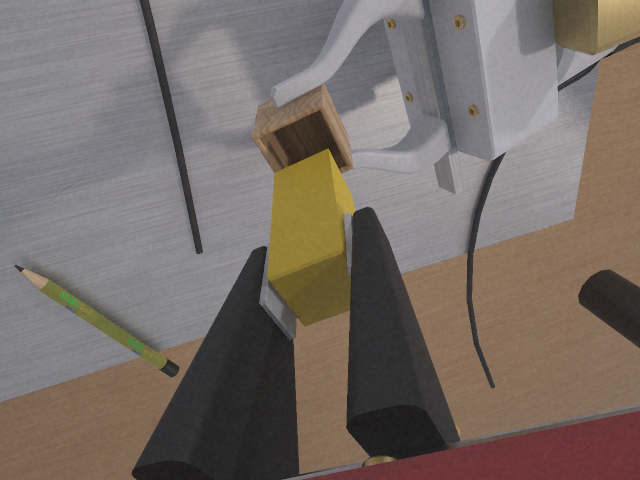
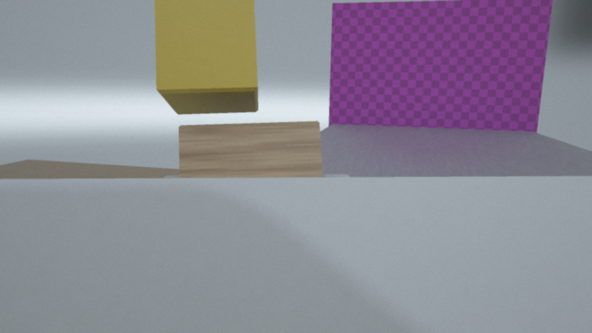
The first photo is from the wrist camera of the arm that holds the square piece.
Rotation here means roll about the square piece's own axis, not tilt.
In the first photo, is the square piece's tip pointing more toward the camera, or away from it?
away
